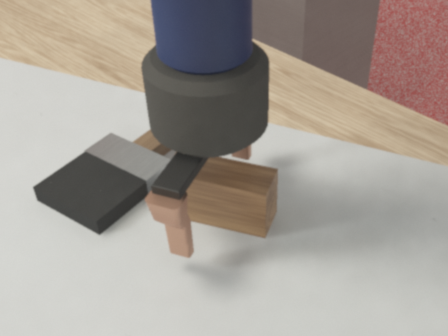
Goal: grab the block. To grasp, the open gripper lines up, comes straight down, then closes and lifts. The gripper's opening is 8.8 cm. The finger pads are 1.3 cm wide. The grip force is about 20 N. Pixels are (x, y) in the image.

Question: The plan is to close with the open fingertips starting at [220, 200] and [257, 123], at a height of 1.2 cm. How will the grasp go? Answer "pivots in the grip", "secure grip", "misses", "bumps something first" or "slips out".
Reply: bumps something first
